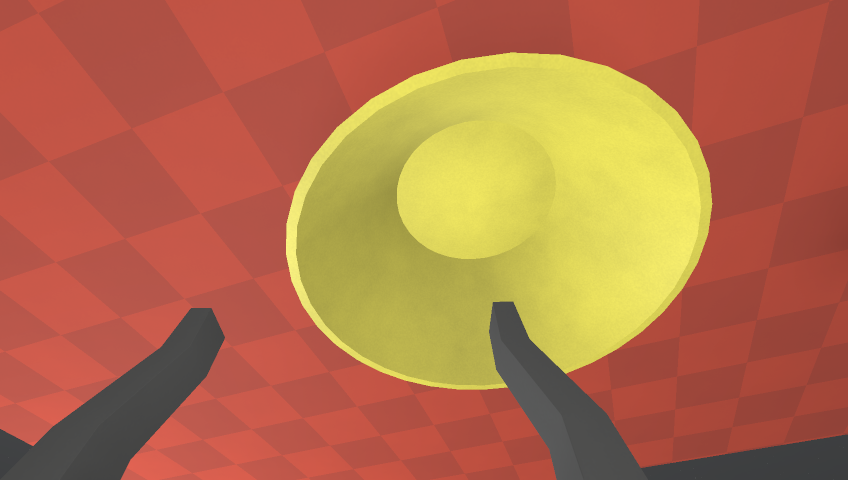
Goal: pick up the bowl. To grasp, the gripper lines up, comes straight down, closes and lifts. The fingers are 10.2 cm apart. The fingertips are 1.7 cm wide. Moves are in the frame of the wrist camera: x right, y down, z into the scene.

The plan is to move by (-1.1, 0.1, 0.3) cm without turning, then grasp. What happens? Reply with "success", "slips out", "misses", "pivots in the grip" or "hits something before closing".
misses
